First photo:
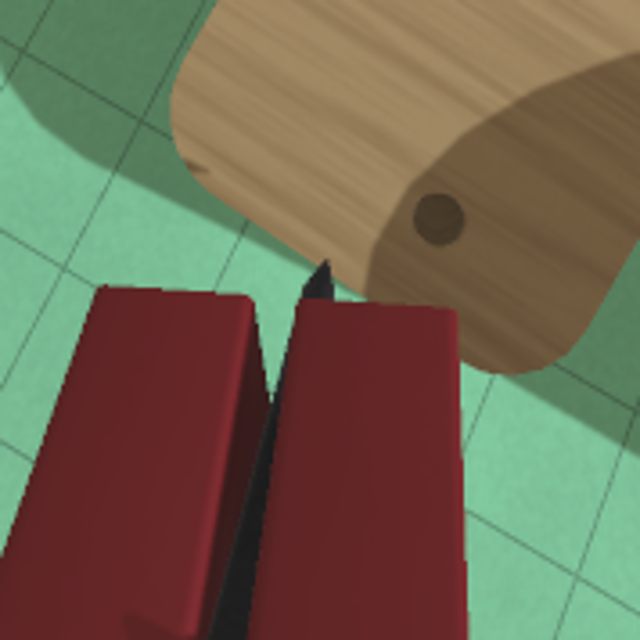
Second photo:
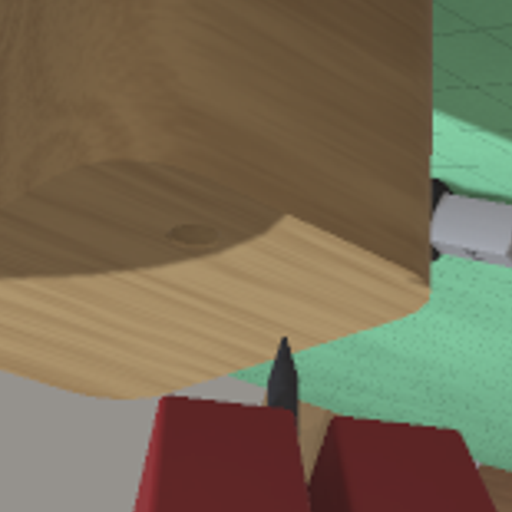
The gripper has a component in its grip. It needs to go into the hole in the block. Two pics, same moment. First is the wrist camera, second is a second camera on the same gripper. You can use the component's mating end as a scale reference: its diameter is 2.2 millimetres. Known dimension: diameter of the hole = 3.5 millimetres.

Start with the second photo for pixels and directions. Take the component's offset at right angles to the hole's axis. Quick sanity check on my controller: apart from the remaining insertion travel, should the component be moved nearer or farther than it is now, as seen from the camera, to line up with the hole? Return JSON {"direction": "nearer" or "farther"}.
{"direction": "nearer"}
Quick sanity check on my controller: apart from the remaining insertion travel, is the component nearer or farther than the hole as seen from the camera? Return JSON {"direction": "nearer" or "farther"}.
{"direction": "farther"}
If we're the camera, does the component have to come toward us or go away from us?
toward us
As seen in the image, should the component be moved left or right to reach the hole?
Left
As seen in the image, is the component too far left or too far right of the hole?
Too far right
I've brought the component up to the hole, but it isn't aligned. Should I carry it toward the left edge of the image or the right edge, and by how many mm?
The left edge, 6.7 mm
